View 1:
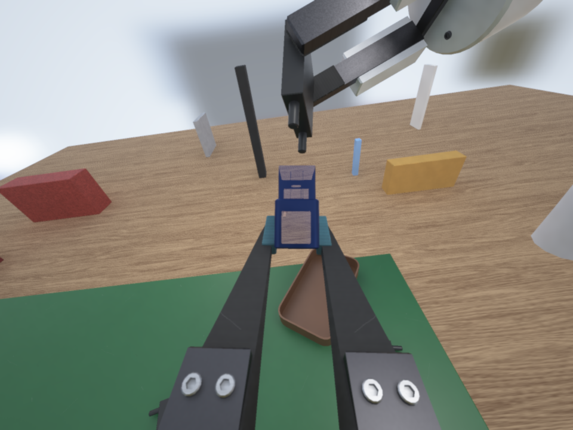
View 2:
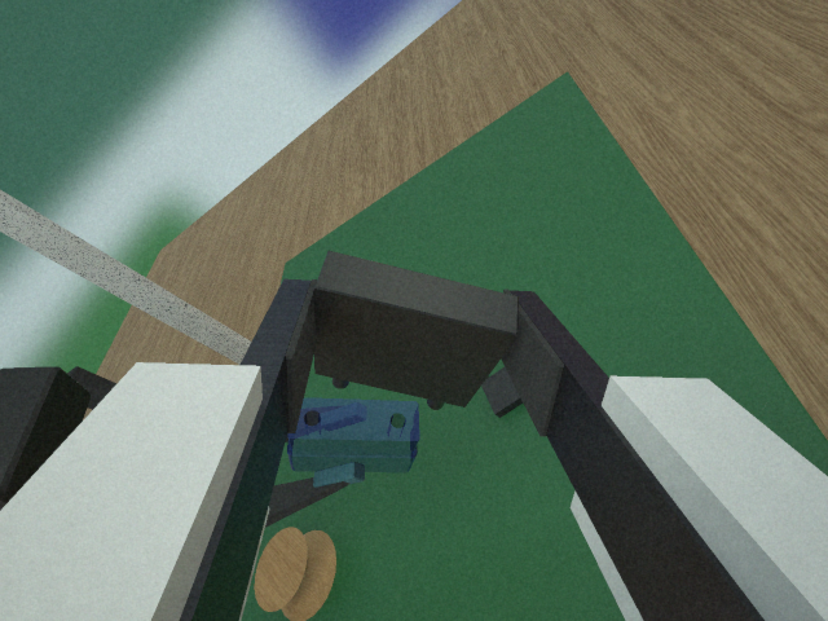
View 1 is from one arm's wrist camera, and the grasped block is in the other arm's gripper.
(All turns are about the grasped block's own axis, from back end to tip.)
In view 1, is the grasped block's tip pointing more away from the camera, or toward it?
Toward

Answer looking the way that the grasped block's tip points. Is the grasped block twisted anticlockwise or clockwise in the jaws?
Clockwise

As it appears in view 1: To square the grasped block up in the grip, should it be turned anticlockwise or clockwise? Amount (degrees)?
11 degrees clockwise

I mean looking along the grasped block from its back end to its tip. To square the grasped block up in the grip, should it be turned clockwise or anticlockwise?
Anticlockwise

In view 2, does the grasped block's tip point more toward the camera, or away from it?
Away
